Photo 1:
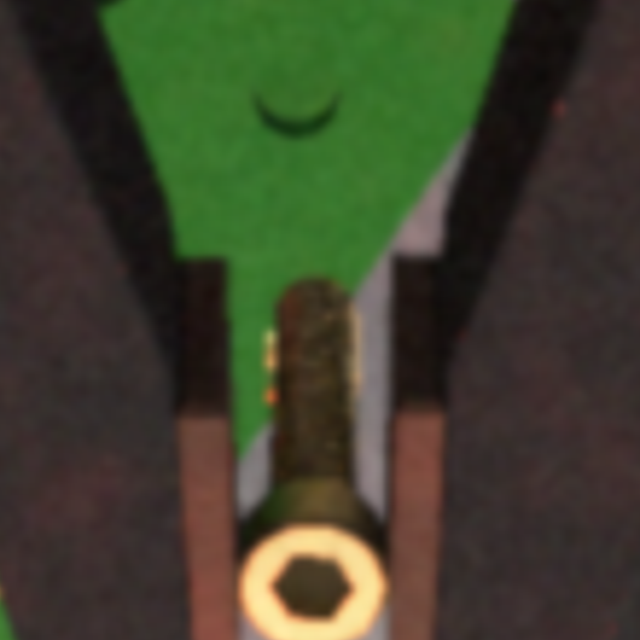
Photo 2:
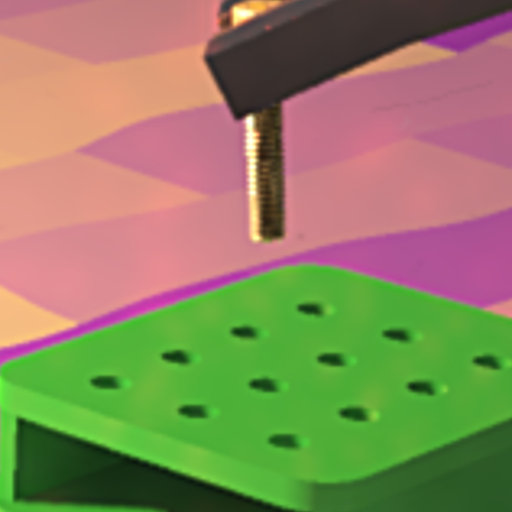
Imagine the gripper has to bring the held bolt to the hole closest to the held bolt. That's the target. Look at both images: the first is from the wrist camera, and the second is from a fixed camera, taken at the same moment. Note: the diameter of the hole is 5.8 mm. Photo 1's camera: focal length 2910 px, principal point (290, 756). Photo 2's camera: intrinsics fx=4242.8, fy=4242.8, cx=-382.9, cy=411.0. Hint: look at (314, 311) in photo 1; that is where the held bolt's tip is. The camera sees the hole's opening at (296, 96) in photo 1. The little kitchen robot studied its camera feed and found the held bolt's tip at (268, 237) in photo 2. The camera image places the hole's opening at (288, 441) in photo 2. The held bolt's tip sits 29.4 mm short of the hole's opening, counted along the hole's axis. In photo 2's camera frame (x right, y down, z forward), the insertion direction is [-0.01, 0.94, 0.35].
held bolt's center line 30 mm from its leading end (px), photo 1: (312, 567)
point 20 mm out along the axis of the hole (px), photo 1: (295, 188)
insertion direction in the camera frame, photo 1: [0.00, -0.48, 0.88]
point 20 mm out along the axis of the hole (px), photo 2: (298, 303)
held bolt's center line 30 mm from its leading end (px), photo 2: (262, 21)
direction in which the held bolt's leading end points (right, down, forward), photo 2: [0.08, 0.94, 0.32]
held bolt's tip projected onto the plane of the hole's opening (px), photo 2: (255, 441)
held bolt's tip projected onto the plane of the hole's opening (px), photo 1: (313, 162)
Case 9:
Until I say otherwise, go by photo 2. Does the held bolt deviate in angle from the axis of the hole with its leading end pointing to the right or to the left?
right
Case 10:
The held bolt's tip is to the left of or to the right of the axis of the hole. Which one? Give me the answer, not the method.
left
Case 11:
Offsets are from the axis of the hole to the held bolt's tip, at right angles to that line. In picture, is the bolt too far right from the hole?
No
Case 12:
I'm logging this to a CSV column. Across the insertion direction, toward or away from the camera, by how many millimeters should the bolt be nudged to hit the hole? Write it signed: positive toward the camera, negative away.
-0.9
